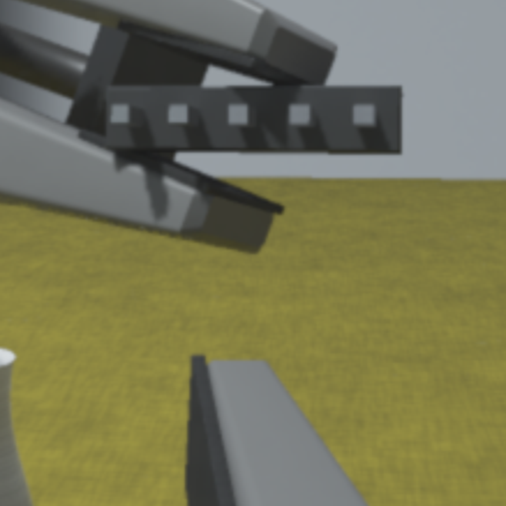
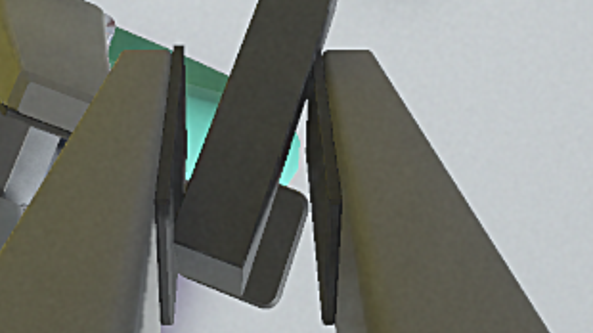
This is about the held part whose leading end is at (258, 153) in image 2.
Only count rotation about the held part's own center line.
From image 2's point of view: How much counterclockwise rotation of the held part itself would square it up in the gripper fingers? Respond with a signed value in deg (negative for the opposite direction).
20
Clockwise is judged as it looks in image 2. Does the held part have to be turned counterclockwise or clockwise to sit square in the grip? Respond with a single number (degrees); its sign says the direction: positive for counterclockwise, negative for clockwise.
20
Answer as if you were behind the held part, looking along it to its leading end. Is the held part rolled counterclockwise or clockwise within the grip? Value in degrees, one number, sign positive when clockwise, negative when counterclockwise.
20
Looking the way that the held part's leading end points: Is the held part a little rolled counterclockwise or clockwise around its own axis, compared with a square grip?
clockwise
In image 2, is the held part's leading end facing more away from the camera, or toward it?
away
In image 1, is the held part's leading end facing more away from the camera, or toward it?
toward
